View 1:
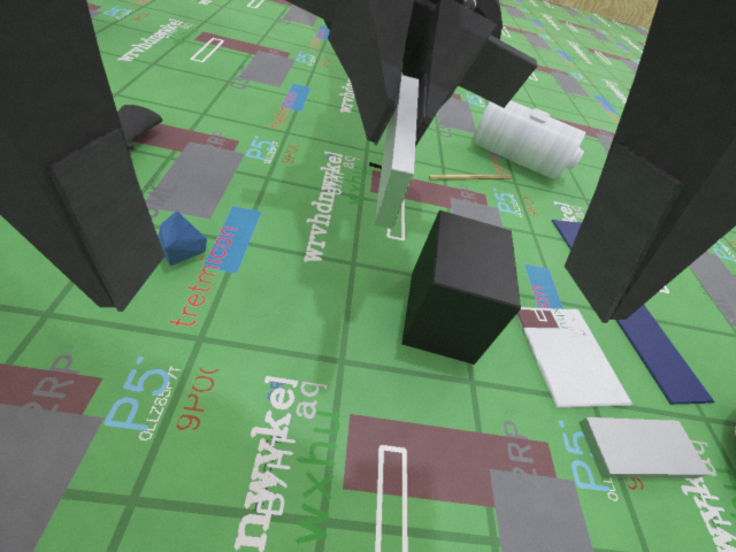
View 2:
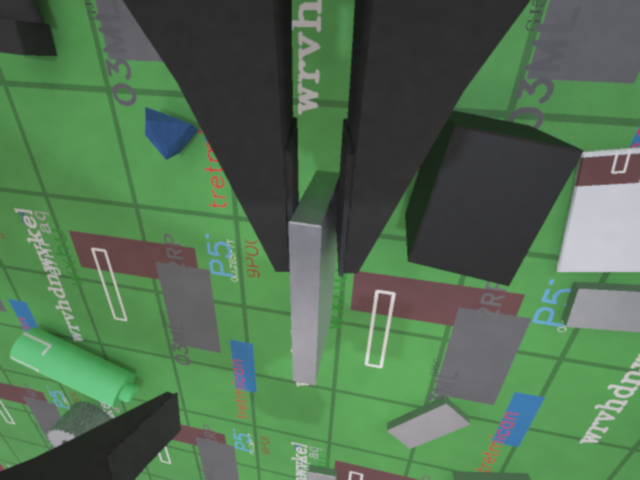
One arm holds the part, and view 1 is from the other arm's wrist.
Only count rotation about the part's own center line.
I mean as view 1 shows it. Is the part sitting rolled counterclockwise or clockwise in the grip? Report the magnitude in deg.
Counterclockwise, 11 degrees
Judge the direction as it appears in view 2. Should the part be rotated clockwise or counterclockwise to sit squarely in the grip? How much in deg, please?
Counterclockwise, 11 degrees
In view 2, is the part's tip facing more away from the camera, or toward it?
Away
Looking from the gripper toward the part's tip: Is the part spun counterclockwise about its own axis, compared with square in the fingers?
No
